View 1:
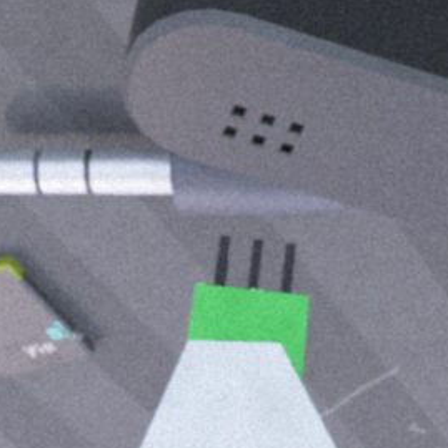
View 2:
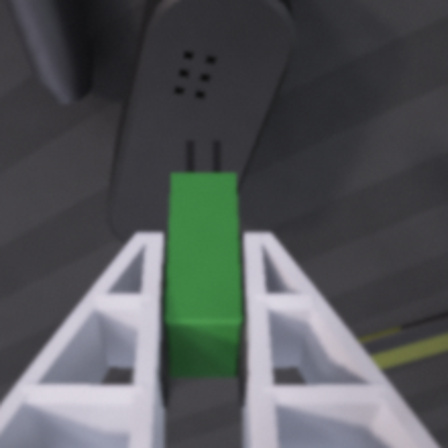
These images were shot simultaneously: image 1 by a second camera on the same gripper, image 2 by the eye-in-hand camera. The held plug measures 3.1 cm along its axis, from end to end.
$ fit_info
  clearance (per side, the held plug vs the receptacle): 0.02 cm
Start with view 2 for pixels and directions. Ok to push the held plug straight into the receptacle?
No. Twist the held plug 14° clockwise, as seen from its tail end. Move the held plug 1.4 mm left and 0.9 mm toward the camera. Then guide it straight in.
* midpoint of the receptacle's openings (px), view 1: (263, 131)
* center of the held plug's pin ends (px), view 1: (257, 253)
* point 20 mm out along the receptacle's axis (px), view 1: (247, 262)
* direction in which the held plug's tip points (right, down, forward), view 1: [0.10, -0.84, 0.53]
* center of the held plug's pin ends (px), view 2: (203, 162)
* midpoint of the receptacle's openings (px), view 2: (194, 76)
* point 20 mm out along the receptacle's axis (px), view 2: (193, 159)
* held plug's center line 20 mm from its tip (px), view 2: (203, 274)
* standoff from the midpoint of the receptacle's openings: 19.7 mm
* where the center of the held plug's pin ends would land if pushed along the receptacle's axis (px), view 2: (203, 81)
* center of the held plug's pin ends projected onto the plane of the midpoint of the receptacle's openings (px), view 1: (272, 123)
